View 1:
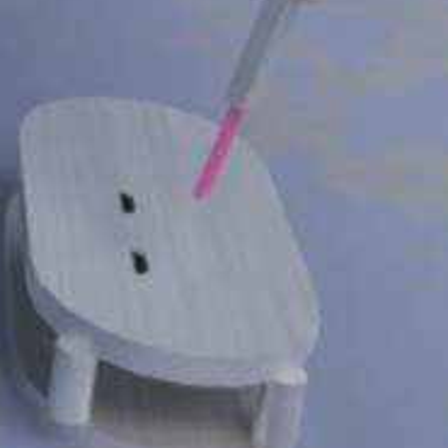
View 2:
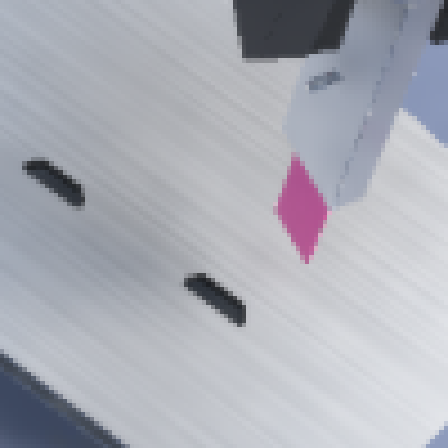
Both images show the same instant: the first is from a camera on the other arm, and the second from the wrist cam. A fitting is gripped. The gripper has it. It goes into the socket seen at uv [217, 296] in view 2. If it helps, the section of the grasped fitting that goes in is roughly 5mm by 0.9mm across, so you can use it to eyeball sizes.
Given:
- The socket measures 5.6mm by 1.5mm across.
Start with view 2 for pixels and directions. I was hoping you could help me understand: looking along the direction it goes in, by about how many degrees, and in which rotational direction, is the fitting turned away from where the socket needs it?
29° clockwise
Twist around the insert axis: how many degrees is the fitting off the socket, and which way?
29°, clockwise
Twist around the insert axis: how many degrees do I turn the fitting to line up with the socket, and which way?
29°, counterclockwise
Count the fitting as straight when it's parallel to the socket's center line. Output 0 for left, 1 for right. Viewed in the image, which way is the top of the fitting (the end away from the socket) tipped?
1
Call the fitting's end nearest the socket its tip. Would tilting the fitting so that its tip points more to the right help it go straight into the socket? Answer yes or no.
yes
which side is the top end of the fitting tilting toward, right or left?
right
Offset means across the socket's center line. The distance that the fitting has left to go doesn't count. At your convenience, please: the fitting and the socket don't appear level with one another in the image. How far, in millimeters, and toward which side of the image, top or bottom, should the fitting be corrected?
Toward the bottom, 3 mm
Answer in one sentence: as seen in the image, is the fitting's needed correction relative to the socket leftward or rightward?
Its needed correction is leftward.
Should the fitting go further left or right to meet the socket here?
left
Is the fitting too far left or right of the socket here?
right
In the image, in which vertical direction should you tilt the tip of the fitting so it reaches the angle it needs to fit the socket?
Up
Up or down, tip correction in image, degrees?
Up 15°
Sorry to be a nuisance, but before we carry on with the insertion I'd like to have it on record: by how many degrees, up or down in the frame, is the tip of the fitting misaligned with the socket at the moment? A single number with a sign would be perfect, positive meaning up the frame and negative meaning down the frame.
-15°
